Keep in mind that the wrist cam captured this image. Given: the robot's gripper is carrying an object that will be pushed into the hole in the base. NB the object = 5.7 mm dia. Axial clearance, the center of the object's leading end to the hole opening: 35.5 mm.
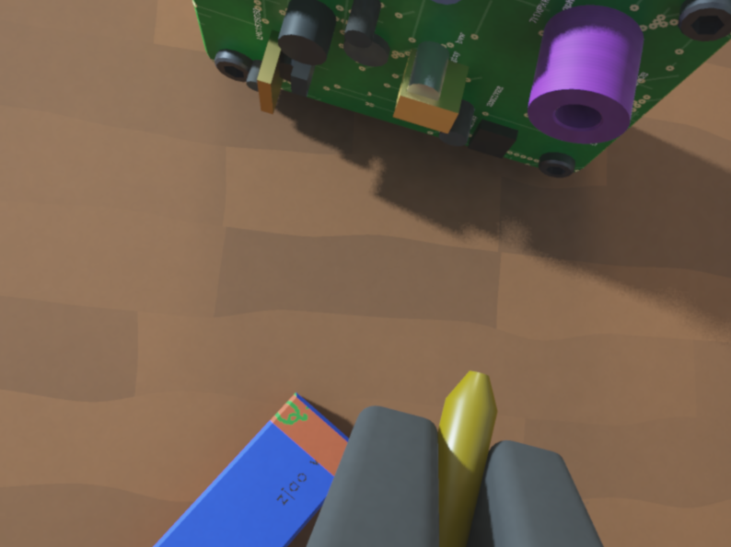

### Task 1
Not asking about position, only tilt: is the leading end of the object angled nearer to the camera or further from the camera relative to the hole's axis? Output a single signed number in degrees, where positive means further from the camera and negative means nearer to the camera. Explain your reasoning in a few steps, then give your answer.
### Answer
Leading end at (479, 373)
10 mm back along its center line: (457, 466)
If it were straight, that would be at (460, 467)
The difference has a component of 0.1 px further from the camera
At about 0.47 px/mm, that's 0.1 / 0.47 = 0.2 mm
Its tail end leans asin(0.2 / 10) = 1° that way, so its leading end points nearer to the camera
Answer: -1
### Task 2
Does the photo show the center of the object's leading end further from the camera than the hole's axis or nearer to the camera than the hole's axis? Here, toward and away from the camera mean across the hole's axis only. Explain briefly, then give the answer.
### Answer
Leading end at (479, 373), hole at (577, 118)
Gap along the axis ≈ 35.5 mm
Pushed straight in, it lands at (538, 79)
Its miss has a component of 32.1 px nearer to the camera
Scale that way ≈ 4.5 px/mm
Offset = 32.1 / 4.5 = 7.1 mm
Answer: Nearer
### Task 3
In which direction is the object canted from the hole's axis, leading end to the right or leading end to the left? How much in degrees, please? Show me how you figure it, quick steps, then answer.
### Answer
Leading end at (479, 373)
10 mm back along its center line: (457, 466)
If it were straight, that would be at (460, 467)
The difference has a component of 3.4 px to the left
At about 9.6 px/mm, that's 3.4 / 9.6 = 0.4 mm
Its tail end leans asin(0.4 / 10) = 2° that way, so its leading end points to the right
Answer: Right, 2°
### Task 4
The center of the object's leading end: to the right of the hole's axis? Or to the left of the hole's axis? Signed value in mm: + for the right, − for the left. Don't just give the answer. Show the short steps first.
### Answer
Leading end at (479, 373), hole at (577, 118)
Gap along the axis ≈ 35.5 mm
Pushed straight in, it lands at (538, 79)
Its miss has a component of 45.7 px to the left
Scale that way ≈ 8.2 px/mm
Offset = 45.7 / 8.2 = 5.6 mm
Answer: -5.6
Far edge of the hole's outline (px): (574, 129)
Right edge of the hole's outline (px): (600, 121)
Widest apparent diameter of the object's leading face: 20 px
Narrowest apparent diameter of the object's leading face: 2 px
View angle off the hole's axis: 60°
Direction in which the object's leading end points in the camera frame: [0.24, -0.96, 0.17]
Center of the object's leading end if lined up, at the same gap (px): (526, 390)
